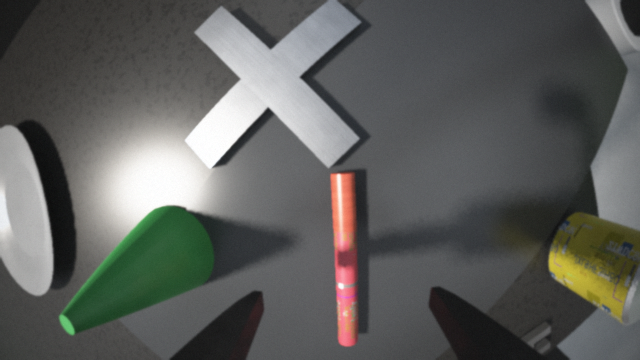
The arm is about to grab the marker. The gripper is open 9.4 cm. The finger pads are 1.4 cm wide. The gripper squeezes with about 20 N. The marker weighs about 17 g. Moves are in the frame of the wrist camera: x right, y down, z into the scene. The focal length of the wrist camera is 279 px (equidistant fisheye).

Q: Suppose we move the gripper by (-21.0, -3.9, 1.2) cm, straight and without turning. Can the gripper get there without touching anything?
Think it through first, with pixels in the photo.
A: Path of the gripper's tip: (348, 301) to (70, 216)
Height above the table: 6.5 cm to 5.5 cm
After 6.9 cm, a finger hits the cone at (124, 293).
Answer: No.

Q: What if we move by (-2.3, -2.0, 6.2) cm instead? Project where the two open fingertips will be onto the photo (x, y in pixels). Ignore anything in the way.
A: (248, 241) and (371, 241)

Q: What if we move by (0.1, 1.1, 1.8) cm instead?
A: (271, 304) and (419, 301)

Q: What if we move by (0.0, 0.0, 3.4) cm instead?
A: (273, 279) and (411, 277)
